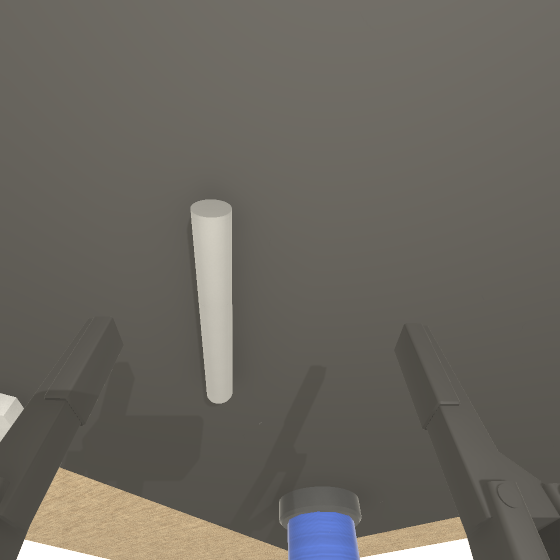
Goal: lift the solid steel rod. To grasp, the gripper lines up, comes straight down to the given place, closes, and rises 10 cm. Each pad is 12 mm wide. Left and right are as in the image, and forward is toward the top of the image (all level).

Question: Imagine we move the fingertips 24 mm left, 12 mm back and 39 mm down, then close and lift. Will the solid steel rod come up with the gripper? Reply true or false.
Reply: false
